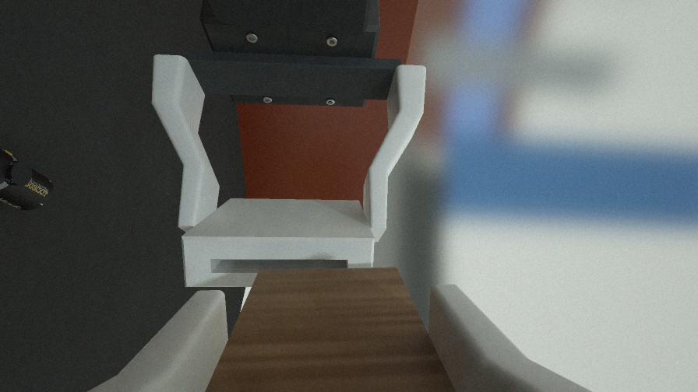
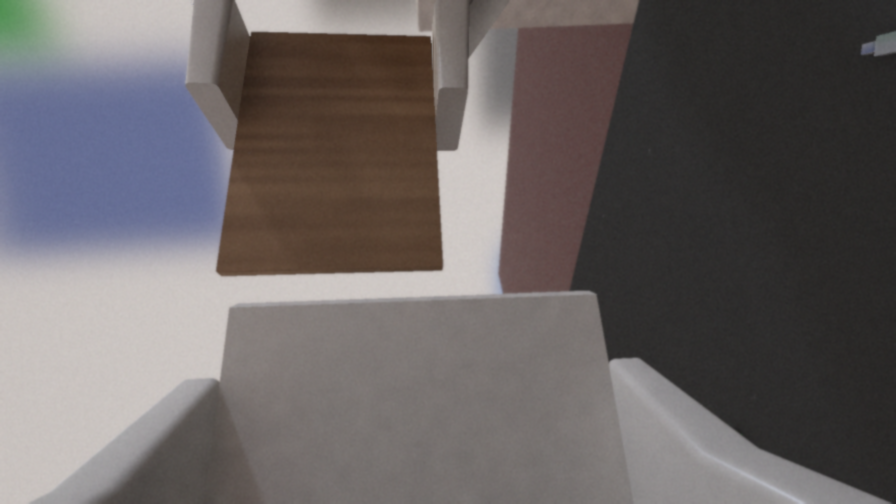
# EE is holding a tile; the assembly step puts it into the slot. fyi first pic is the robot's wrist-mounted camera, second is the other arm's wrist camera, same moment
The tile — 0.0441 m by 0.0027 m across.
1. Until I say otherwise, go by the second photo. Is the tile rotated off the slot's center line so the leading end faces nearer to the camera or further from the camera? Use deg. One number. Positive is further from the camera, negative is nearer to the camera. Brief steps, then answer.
Leading end at (333, 271)
50 mm back along its center line: (341, 76)
If it were straight, that would be at (341, 74)
The difference has a component of 2.0 px further from the camera
At about 3.03 px/mm, that's 2.0 / 3.03 = 0.7 mm
Its tail end leans asin(0.7 / 50) = 1° that way, so its leading end points nearer to the camera
=> -1
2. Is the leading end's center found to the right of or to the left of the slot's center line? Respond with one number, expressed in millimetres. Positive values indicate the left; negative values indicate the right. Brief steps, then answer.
Leading end at (333, 271), slot at (417, 309)
Gap along the axis ≈ 7.9 mm
Pushed straight in, it lands at (331, 310)
Its miss has a component of 85.5 px to the left
Scale that way ≈ 5.16 px/mm
Offset = 85.5 / 5.16 = 16.6 mm
=> 16.6
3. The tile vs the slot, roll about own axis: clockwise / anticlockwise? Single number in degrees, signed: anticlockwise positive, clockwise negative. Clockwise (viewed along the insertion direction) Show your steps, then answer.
Across its leading end, its midline runs from (218, 274) to (443, 269)
Matched to the slot, that would run from (219, 275) to (443, 268)
So it's rolled about 2° anticlockwise
=> 2
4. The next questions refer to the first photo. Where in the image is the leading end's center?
(328, 272)
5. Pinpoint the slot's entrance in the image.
(280, 266)
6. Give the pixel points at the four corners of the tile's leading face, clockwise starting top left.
(259, 270), (396, 266), (396, 274), (259, 278)
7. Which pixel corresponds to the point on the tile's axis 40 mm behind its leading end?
(329, 354)
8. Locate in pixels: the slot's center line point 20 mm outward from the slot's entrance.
(270, 294)
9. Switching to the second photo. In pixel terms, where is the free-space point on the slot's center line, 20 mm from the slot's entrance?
(414, 218)
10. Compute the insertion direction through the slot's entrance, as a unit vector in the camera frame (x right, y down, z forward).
[0.05, 0.93, -0.36]
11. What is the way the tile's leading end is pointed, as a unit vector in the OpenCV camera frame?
[0.06, 0.93, -0.37]
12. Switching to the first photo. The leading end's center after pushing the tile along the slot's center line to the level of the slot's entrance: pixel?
(328, 262)
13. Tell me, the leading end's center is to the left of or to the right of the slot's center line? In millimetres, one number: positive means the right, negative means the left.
16.1
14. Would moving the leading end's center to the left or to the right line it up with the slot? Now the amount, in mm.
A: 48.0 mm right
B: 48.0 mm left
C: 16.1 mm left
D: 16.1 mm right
C
